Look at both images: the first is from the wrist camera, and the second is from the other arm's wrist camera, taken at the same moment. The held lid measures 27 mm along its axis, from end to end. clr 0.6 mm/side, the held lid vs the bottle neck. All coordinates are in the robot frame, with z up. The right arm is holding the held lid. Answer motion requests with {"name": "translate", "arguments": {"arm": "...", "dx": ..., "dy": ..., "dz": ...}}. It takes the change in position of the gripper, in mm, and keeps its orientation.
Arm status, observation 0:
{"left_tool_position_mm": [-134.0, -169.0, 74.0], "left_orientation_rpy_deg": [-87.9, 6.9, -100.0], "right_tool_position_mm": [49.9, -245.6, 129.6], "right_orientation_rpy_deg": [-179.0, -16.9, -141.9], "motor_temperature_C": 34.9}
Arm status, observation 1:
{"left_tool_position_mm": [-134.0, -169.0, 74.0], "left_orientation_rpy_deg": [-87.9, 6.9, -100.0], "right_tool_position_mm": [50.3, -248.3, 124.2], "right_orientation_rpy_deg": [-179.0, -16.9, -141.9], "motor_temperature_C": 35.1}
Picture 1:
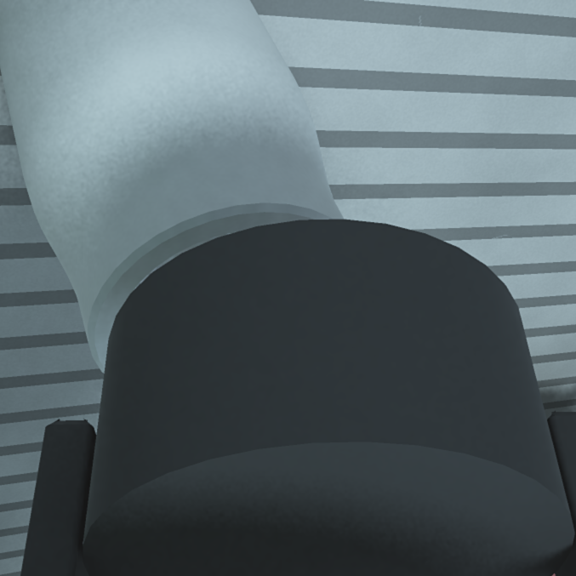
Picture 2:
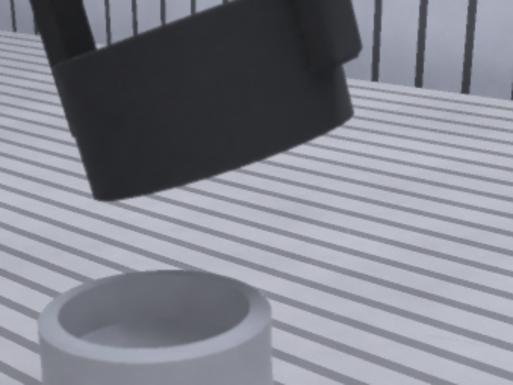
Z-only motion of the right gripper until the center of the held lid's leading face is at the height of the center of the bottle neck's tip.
{"name": "translate", "arguments": {"arm": "right", "dx": 0.0, "dy": 0.0, "dz": -26.3}}
